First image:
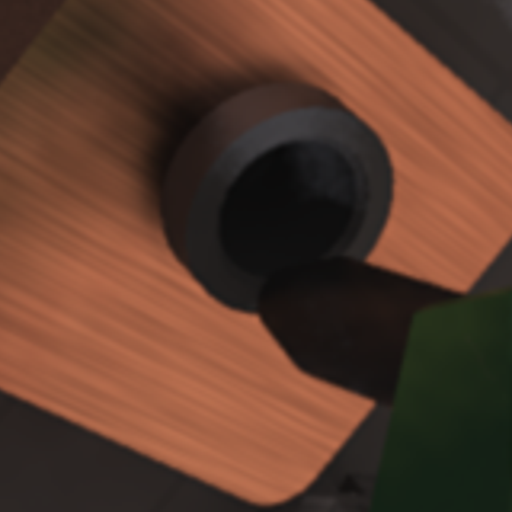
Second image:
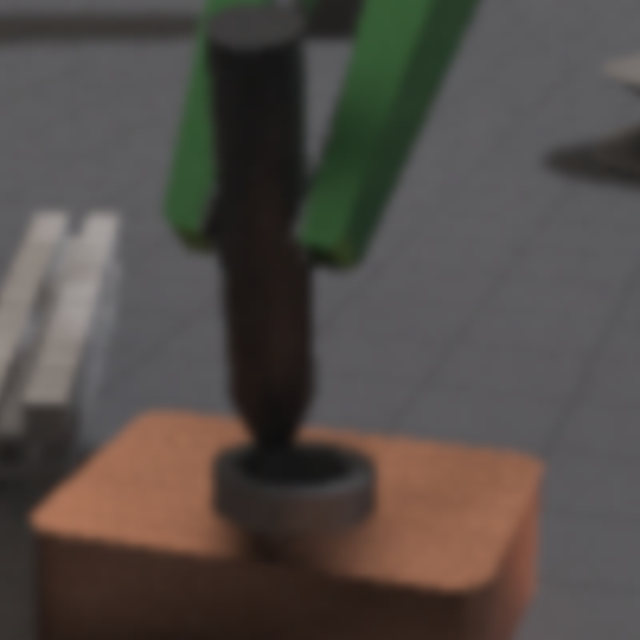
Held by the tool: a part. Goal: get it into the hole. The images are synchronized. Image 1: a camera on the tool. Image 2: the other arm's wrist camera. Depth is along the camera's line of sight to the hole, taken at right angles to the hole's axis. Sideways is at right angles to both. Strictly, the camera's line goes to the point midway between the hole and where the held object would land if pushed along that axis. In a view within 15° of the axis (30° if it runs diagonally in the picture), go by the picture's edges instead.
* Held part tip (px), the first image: (285, 300)
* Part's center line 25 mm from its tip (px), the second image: (264, 251)

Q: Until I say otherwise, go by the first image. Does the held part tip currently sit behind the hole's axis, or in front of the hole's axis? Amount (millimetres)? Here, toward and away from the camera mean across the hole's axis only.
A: 5.1 mm behind

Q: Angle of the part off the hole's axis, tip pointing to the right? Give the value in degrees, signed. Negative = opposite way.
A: -18

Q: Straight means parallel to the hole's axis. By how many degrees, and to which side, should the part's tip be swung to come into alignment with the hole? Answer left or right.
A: 18 degrees, right
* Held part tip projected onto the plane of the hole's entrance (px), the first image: (279, 294)
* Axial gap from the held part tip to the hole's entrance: 1.1 mm
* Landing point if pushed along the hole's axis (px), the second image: (273, 443)
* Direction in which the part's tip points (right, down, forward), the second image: [0.10, 0.78, 0.61]
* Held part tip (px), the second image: (273, 434)
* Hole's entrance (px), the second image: (293, 465)
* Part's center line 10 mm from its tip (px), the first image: (365, 329)
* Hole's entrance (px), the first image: (293, 214)

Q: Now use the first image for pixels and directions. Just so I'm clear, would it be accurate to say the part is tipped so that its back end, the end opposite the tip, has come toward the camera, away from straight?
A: Yes

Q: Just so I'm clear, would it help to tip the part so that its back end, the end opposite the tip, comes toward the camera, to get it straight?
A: No
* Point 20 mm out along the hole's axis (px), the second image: (299, 292)
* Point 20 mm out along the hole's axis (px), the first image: (424, 345)

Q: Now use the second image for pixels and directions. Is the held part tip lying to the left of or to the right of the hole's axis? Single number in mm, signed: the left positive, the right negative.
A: 2.4
